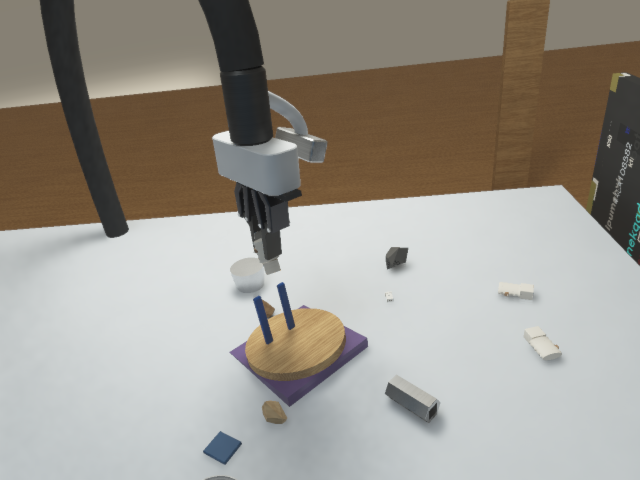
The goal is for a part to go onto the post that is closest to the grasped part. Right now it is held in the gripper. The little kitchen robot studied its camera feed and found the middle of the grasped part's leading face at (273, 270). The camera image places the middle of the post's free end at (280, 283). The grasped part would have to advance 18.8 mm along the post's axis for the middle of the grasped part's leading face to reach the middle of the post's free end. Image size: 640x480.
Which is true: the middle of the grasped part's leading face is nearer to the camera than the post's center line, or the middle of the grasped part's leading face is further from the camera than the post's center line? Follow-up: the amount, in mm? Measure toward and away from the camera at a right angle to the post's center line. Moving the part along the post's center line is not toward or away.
Hard to tell from this view: probably between 2.0 mm nearer and 8.0 mm further. A closer look or another angle would help.
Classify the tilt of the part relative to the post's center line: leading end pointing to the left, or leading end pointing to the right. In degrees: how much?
right, 2°
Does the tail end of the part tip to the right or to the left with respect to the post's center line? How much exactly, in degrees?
left, 2°
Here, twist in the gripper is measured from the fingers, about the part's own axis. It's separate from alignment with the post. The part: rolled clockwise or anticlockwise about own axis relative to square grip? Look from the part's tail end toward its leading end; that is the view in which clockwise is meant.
clockwise
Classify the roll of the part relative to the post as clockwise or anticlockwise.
clockwise
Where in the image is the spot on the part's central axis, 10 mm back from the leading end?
(270, 263)
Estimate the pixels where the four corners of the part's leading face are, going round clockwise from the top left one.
(264, 270), (279, 265), (281, 270), (266, 275)
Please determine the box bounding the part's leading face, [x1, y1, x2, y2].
[264, 265, 281, 275]
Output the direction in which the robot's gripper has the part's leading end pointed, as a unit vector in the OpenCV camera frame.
[0.22, 0.88, 0.43]
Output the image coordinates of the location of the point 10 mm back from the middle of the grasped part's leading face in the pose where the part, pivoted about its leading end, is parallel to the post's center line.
(270, 262)
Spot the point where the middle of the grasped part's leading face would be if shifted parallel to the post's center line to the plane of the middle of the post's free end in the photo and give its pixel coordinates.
(276, 284)
